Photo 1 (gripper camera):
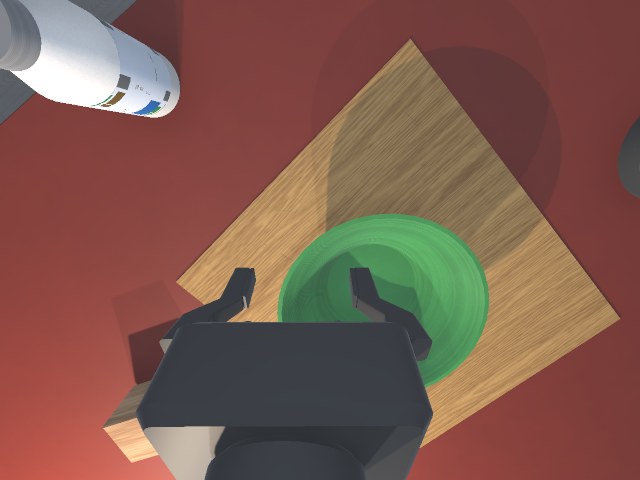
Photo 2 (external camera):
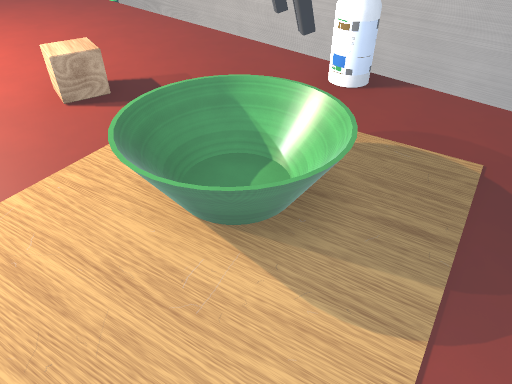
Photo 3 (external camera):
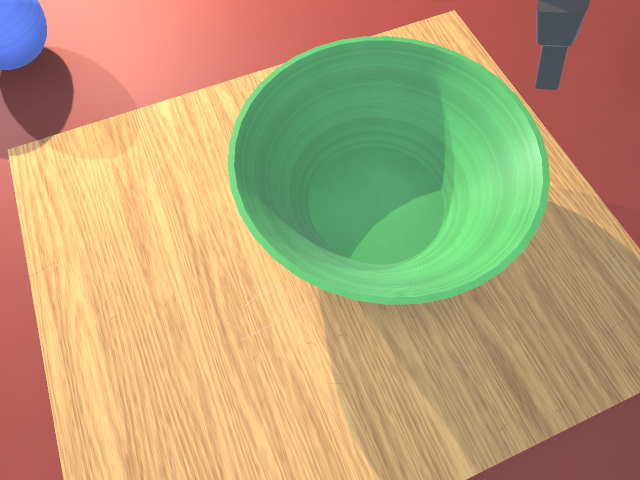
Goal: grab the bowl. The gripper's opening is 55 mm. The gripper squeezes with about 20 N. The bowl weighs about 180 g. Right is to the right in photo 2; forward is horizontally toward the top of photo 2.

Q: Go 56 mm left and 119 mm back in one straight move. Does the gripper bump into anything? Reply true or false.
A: false
